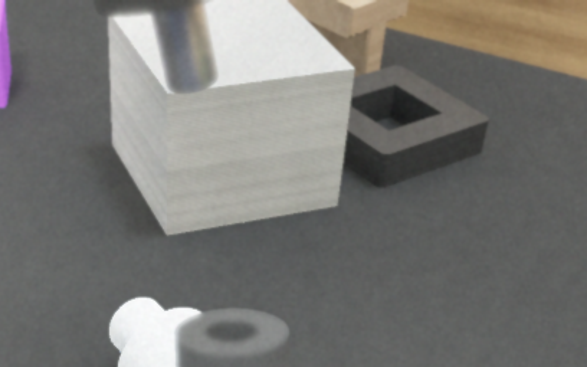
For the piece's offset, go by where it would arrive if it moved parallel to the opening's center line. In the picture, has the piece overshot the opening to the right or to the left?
It has overshot to the left.

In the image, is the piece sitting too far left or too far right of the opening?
Left

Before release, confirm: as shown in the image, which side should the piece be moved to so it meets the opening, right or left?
Right

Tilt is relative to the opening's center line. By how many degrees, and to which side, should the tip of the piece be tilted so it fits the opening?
10° to the left

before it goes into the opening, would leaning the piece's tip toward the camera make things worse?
no

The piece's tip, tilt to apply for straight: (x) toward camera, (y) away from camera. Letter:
x

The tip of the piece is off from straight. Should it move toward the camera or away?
toward
